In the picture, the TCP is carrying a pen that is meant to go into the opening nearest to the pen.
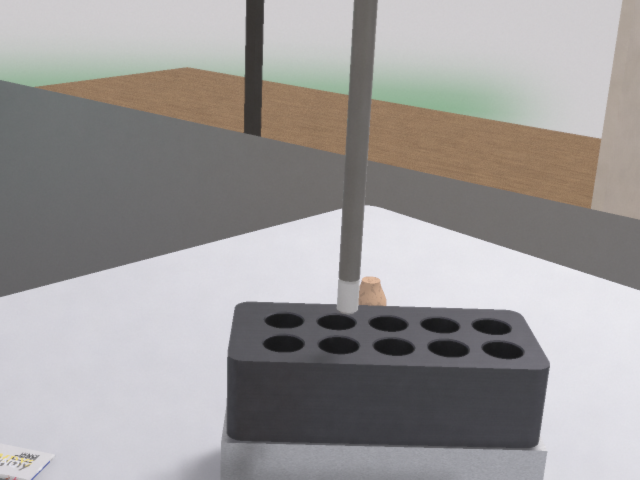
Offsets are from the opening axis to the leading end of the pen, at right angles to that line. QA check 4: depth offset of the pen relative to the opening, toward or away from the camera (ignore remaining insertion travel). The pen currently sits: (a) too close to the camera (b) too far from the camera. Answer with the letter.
a
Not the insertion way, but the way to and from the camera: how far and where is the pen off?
1.6 mm too close to the camera
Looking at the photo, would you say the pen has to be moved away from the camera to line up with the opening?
Yes
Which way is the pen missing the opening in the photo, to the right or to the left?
It's missing it to the right.
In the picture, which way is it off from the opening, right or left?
right
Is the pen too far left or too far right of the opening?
right
